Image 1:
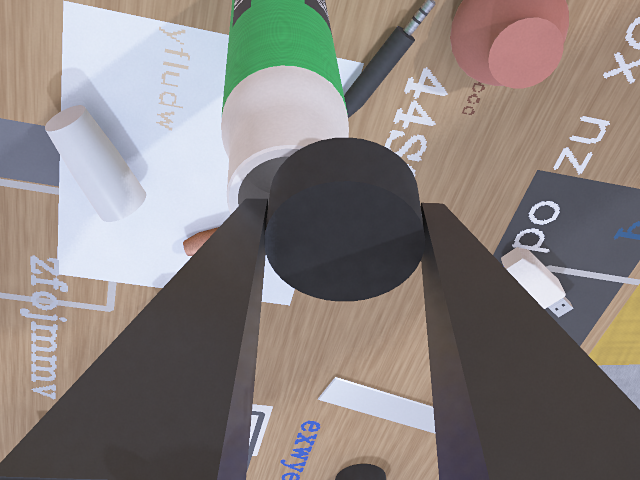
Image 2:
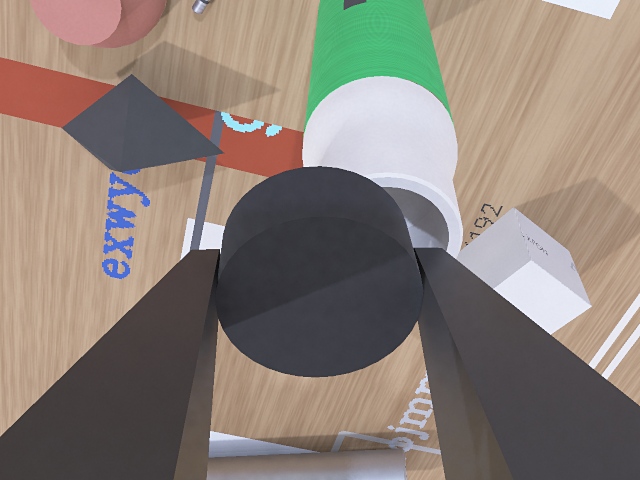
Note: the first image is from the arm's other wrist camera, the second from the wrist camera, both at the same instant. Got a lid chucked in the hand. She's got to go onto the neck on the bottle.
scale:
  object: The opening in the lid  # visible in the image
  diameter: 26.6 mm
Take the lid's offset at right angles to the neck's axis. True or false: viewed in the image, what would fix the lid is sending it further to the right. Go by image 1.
False
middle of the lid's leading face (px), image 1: (343, 199)
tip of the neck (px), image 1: (288, 199)
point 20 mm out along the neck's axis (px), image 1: (291, 262)
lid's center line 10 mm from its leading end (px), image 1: (344, 230)
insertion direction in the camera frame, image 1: [-0.06, -0.63, 0.78]
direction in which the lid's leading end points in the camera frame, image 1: [0.02, -0.66, 0.75]
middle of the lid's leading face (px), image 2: (315, 247)
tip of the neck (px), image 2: (384, 240)
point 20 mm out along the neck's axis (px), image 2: (389, 324)
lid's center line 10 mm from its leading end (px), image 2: (318, 285)
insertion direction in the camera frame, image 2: [0.04, -0.60, 0.80]
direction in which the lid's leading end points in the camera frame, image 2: [-0.04, -0.57, 0.82]
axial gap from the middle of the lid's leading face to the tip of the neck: 2 mm
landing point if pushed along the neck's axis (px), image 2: (316, 241)
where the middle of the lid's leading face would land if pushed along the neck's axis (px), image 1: (343, 195)
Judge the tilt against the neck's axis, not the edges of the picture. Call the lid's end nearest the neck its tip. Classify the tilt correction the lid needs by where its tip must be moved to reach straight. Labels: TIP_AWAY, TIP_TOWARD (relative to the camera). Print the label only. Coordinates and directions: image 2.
TIP_TOWARD
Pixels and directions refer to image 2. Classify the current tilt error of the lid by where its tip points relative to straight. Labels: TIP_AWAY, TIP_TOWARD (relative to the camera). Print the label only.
TIP_AWAY
